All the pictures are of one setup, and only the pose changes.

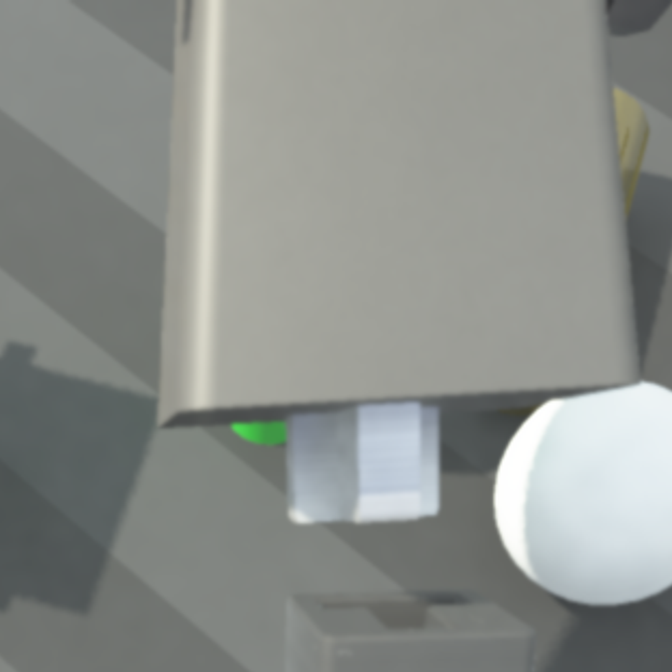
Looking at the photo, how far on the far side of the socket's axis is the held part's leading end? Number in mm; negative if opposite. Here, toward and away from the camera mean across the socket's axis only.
-2.0
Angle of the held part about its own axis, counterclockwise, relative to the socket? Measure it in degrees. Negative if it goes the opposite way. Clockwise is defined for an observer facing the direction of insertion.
-1
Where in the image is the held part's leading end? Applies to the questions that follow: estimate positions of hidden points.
(373, 519)
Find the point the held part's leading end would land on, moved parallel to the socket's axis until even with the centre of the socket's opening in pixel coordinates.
(369, 615)

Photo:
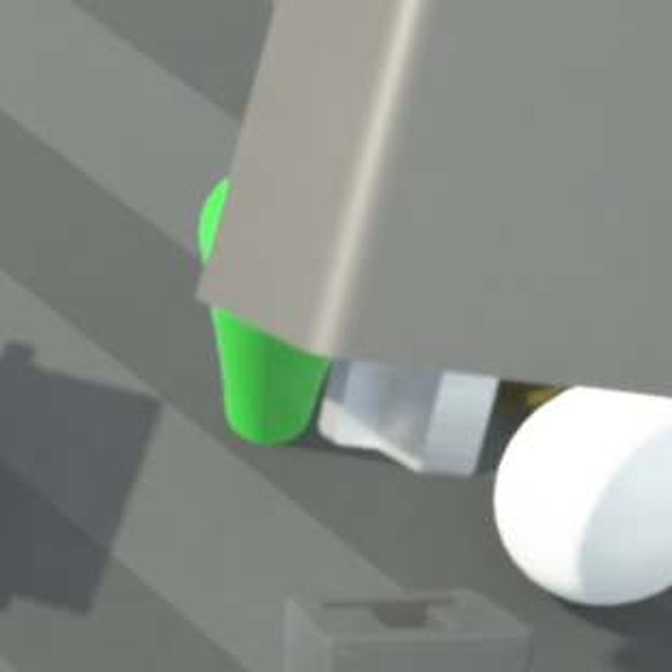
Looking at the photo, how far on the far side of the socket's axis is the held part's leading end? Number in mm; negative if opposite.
0.0
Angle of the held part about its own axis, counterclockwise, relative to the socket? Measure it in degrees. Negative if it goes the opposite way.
12
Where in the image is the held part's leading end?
(412, 456)
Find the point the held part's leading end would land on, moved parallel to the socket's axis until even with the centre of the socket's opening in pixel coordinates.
(404, 611)

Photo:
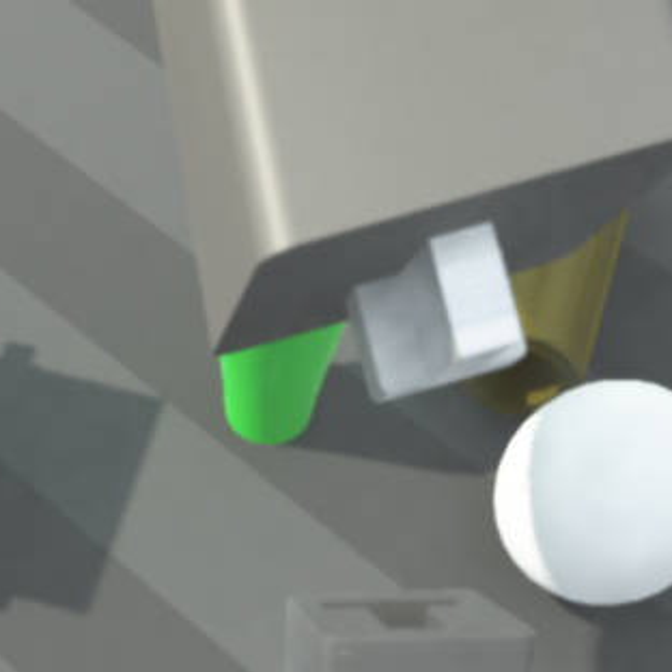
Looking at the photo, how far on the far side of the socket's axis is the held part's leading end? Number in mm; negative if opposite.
-1.7
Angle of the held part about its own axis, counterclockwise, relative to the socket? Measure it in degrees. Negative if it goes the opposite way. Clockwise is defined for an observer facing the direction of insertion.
3
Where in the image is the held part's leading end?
(464, 367)
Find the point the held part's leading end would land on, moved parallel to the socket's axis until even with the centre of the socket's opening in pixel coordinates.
(449, 616)

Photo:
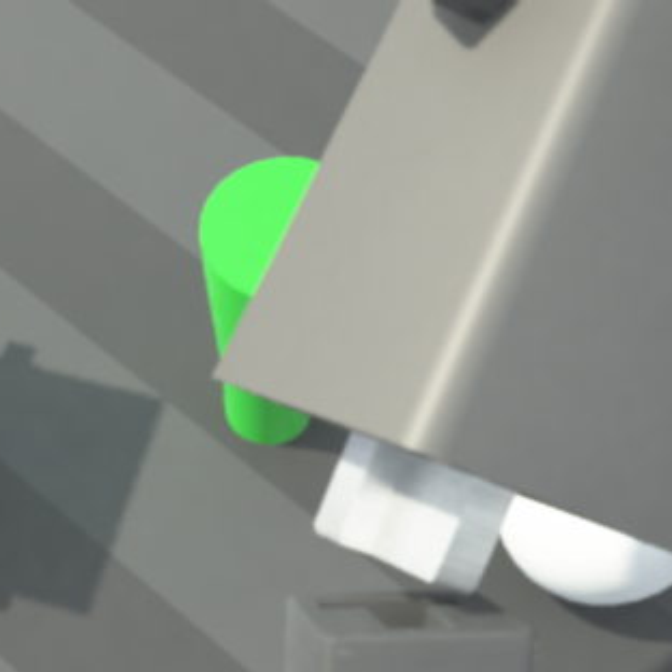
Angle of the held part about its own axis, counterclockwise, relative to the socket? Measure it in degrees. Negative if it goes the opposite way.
25
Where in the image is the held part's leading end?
(405, 567)
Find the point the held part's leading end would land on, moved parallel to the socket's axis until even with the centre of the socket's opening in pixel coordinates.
(403, 610)

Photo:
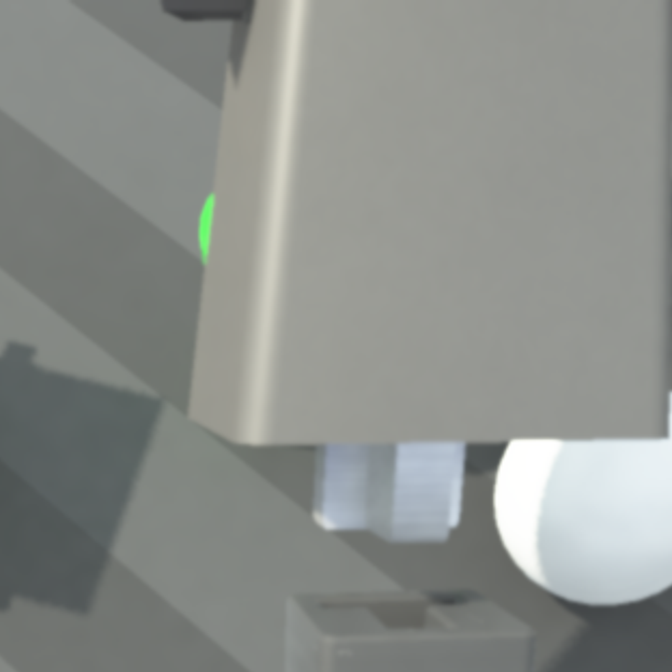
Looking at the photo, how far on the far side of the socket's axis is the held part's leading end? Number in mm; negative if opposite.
2.4
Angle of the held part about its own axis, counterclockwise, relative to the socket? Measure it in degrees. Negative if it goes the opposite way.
2
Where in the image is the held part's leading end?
(398, 531)
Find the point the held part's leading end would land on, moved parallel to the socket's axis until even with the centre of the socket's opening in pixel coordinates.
(394, 604)

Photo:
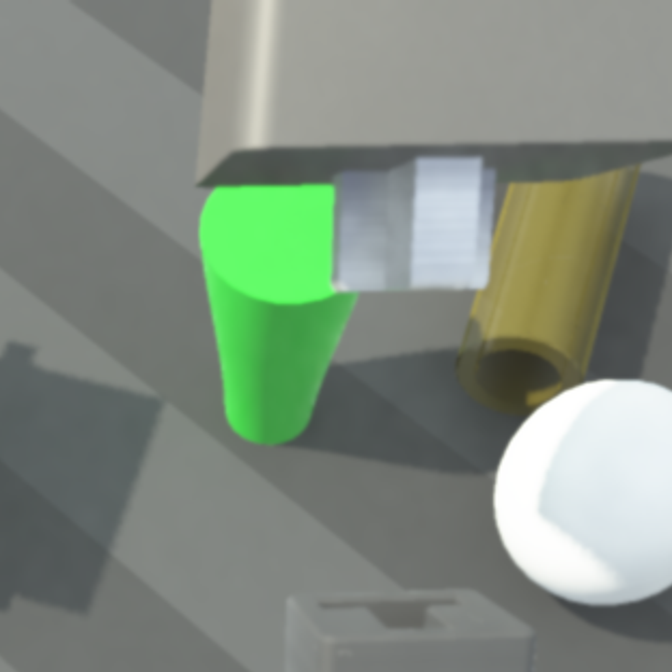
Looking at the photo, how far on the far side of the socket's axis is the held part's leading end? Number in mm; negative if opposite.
0.0
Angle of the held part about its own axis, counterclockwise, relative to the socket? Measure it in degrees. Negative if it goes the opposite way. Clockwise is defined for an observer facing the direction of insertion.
0
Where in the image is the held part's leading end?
(420, 289)
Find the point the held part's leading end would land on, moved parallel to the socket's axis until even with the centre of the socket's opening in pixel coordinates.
(403, 610)

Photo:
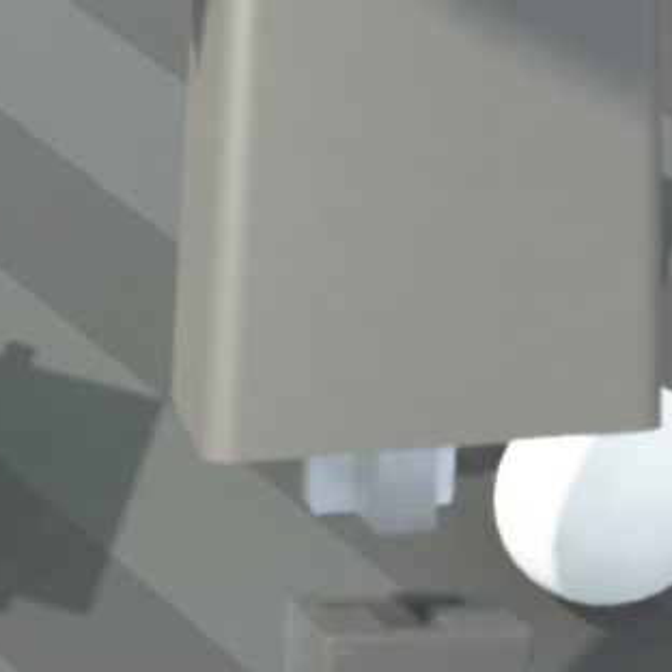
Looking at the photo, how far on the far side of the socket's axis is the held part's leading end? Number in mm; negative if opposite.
-0.5
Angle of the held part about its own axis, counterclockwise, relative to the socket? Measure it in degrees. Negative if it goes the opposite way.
0
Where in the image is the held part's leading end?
(387, 515)
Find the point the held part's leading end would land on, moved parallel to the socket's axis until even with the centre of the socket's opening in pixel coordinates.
(383, 611)

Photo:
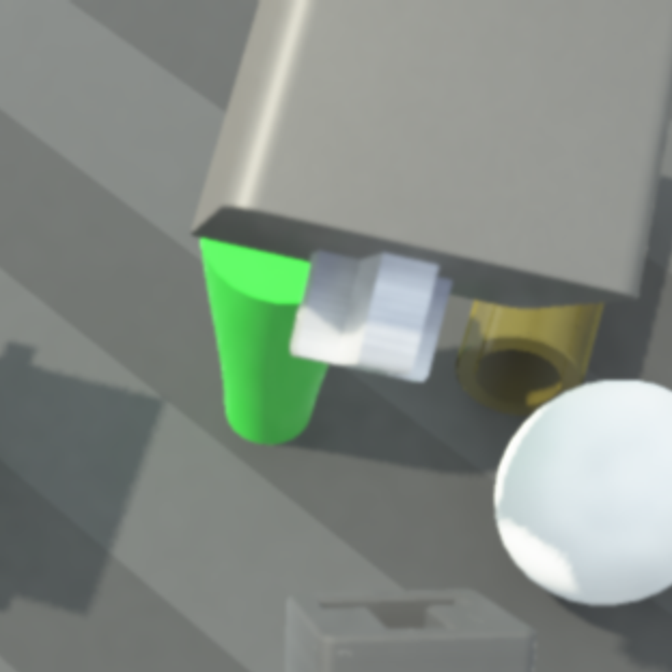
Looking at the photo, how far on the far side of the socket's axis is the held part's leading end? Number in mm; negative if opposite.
8.8
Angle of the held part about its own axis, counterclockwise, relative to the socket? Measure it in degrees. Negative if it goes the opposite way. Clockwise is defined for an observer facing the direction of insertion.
0
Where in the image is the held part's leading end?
(367, 368)
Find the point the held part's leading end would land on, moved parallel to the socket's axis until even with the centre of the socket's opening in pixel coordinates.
(358, 588)
